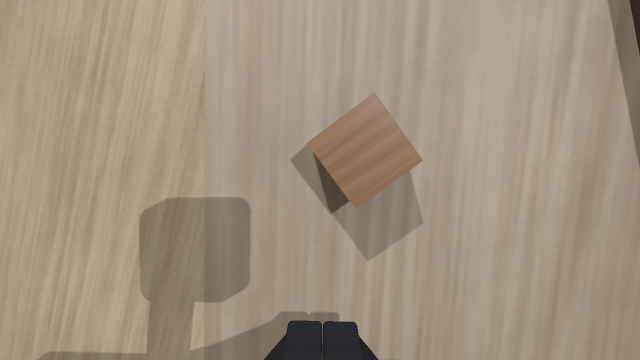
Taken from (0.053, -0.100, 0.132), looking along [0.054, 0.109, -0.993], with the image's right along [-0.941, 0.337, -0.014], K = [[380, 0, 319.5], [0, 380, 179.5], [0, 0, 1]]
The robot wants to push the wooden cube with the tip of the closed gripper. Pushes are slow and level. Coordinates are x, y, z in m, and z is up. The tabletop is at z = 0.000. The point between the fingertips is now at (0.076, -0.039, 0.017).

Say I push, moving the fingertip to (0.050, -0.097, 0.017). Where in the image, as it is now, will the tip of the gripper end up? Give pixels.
(337, 138)

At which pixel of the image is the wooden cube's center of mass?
(361, 150)

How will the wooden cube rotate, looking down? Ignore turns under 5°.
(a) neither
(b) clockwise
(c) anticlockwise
b
